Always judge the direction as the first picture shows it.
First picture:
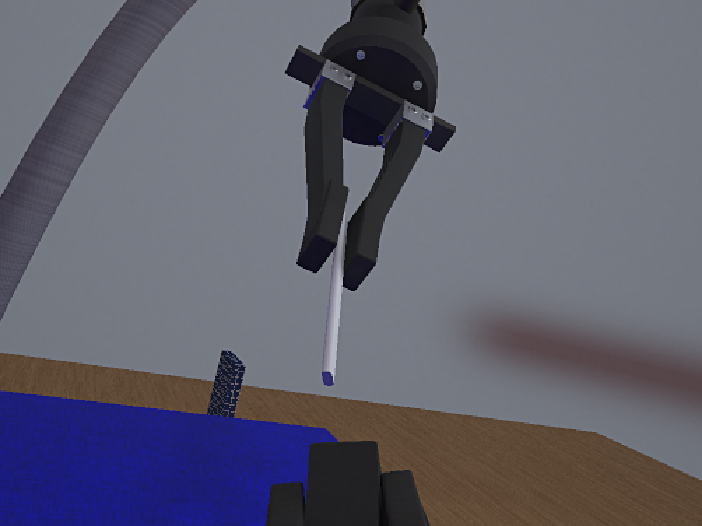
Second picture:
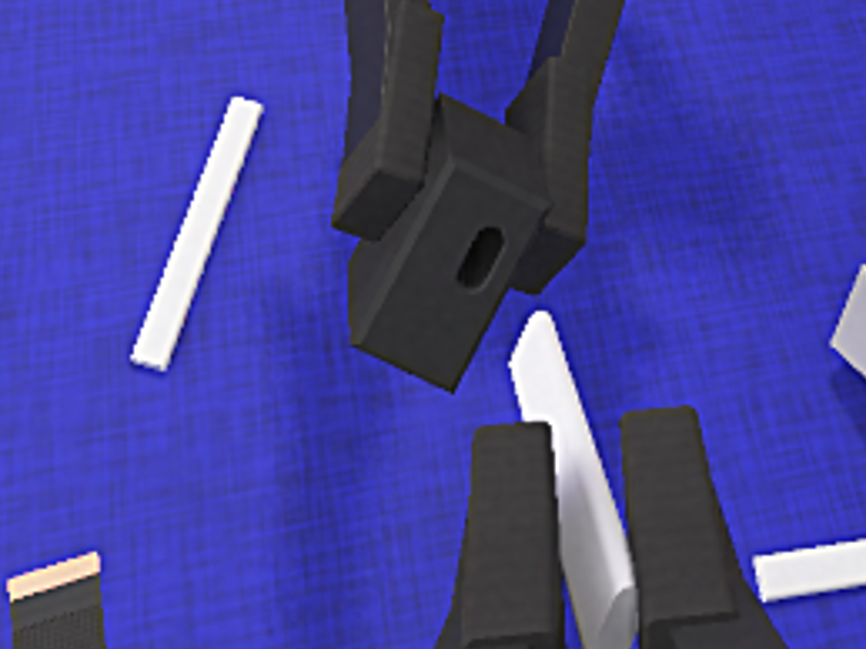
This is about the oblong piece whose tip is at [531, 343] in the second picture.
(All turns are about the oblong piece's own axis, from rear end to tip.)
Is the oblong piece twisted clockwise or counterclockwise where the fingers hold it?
Counterclockwise
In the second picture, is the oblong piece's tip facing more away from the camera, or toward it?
Away
